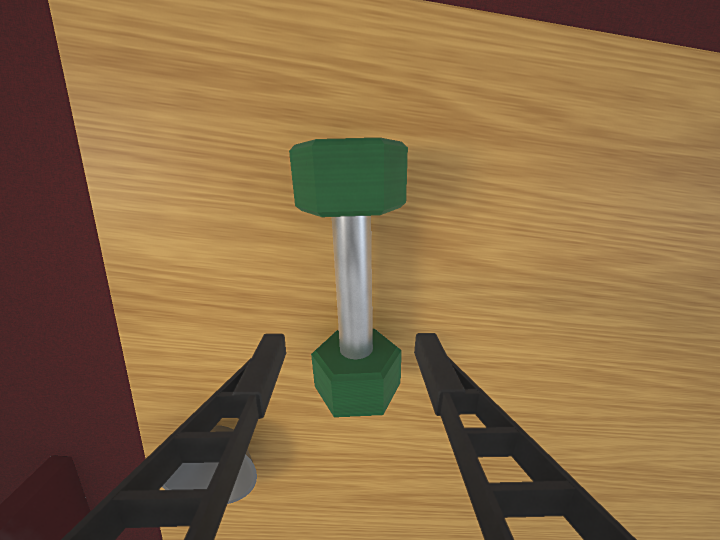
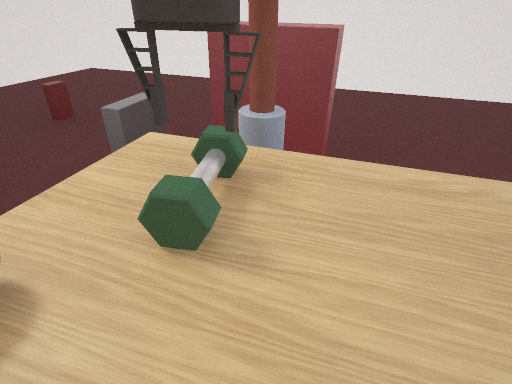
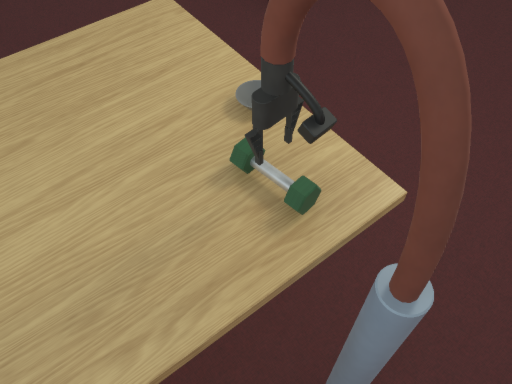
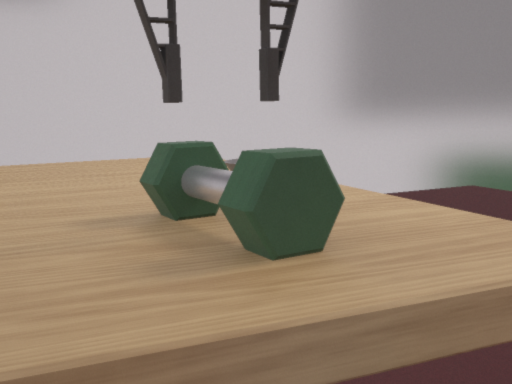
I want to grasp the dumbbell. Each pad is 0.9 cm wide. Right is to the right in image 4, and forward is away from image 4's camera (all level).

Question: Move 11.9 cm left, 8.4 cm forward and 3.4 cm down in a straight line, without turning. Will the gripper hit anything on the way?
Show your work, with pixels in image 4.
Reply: Path of the gripper's tip: (223, 101) to (87, 149)
Height above the table: 8.6 cm to 5.2 cm
Nothing is in the way.
Answer: No.
